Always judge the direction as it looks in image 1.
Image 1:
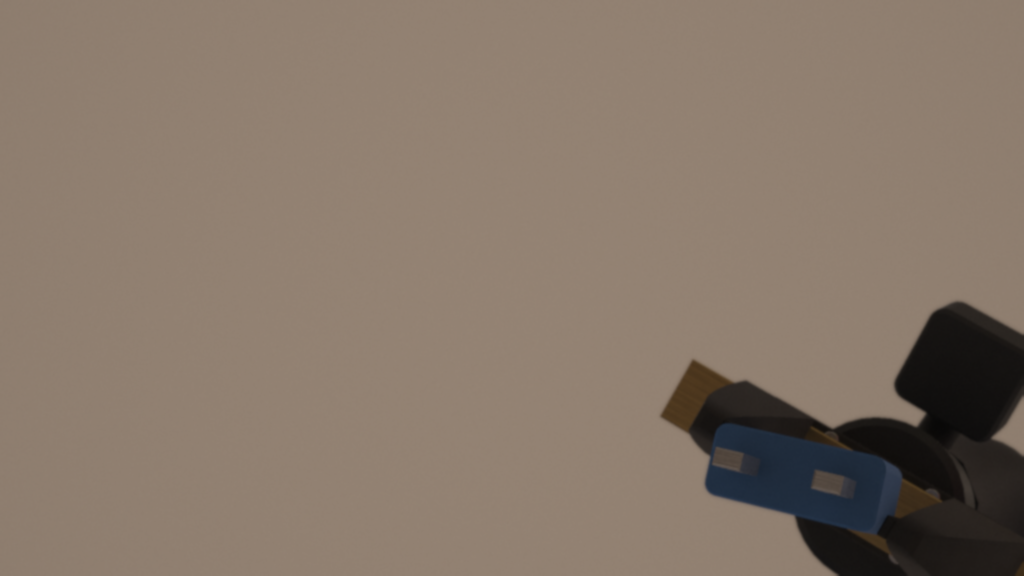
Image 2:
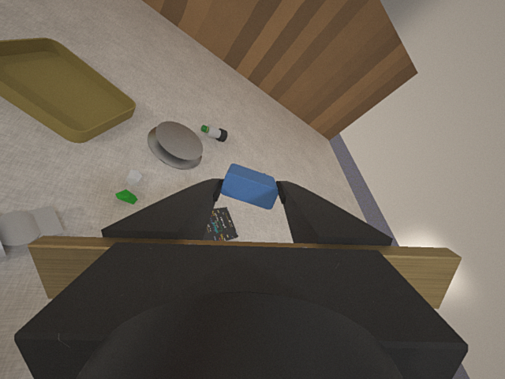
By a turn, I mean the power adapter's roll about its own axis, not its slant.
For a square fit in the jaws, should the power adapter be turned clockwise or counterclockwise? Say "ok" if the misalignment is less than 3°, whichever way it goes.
clockwise
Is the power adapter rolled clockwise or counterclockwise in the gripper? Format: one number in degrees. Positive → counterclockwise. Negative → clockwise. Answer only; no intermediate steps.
+18
